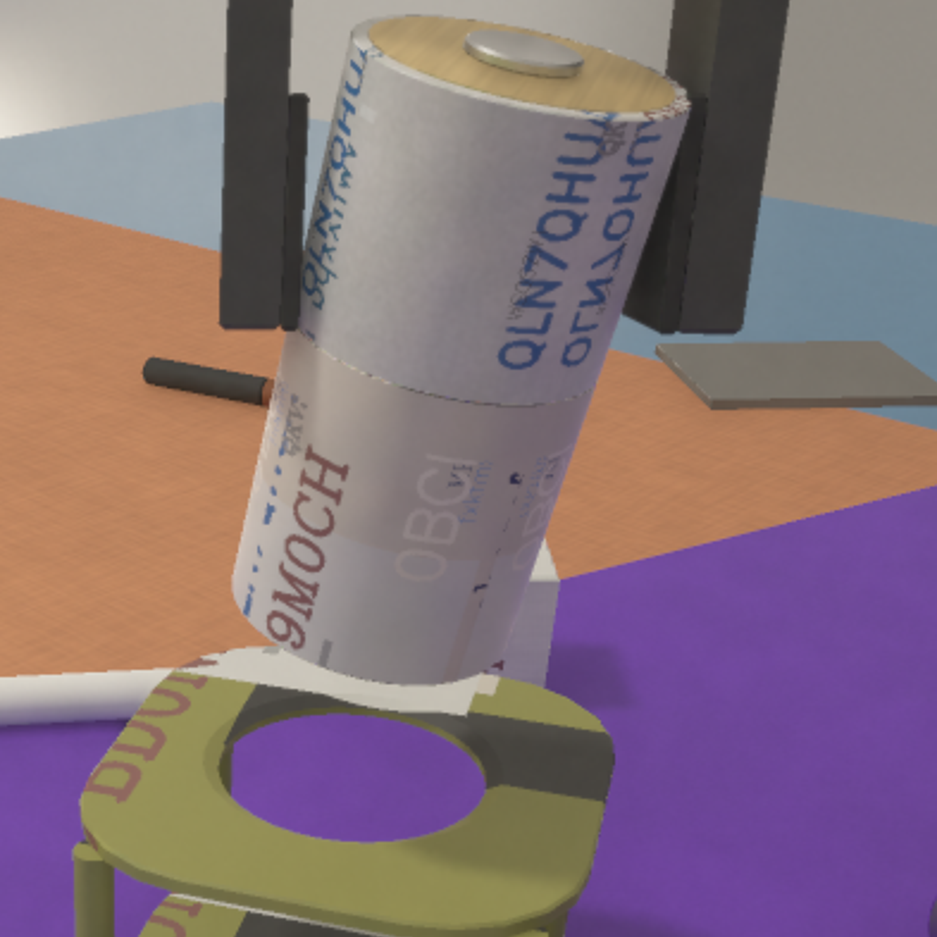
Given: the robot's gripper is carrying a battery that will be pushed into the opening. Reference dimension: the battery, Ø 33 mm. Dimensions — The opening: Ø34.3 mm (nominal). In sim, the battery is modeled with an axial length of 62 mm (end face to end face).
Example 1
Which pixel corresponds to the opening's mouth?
(351, 763)

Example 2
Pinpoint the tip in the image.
(369, 609)

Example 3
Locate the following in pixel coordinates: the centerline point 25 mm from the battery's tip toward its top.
(423, 411)

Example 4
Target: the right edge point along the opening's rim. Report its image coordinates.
(487, 772)

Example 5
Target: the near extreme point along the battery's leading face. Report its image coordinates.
(361, 681)

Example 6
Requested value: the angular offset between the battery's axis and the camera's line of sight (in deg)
61

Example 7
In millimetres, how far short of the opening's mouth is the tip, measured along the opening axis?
24 mm

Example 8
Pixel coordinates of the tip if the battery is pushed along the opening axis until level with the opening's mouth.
(354, 786)

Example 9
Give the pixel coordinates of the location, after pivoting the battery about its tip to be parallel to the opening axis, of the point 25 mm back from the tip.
(386, 400)

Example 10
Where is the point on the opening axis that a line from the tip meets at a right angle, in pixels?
(365, 588)

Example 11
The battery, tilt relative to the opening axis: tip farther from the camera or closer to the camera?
Farther

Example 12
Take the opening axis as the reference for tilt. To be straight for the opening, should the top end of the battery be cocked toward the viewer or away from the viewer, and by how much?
Away from the viewer, 4°

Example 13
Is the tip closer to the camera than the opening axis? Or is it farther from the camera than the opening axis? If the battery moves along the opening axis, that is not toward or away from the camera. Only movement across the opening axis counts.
Closer

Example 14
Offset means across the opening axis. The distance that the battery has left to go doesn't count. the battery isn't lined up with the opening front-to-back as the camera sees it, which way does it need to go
back, away from the camera

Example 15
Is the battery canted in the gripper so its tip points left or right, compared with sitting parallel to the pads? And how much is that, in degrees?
9° left

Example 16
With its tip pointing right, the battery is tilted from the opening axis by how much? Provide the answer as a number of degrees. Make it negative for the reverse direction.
-10

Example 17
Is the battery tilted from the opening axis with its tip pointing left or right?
Left
